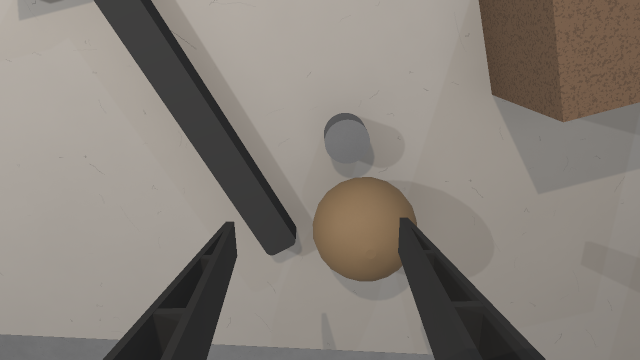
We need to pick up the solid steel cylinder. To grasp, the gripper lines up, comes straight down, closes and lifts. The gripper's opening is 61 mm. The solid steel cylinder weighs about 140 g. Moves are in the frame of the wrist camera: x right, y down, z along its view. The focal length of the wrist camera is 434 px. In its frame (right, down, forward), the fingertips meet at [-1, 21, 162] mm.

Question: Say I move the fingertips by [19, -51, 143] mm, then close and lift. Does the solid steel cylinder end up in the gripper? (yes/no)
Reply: yes

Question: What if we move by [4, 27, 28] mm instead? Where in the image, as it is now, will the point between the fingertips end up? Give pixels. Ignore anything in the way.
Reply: [326, 290]

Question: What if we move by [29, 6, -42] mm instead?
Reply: [421, 279]

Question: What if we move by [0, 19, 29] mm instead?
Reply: [317, 271]

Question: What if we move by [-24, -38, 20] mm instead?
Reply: [261, 141]

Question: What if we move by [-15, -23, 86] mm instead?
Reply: [292, 177]

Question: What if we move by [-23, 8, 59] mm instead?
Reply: [272, 236]

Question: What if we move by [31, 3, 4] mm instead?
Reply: [398, 244]

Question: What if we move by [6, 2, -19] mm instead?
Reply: [336, 251]
